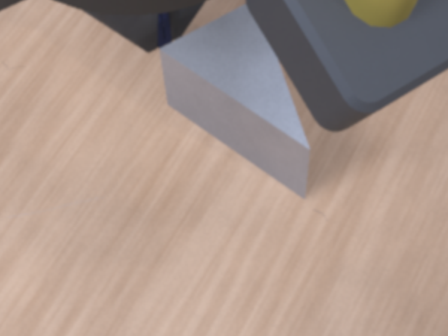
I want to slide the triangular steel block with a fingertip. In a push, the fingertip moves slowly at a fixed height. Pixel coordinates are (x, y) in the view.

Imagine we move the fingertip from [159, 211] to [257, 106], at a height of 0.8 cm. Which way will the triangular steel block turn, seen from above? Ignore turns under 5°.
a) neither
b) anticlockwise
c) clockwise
b
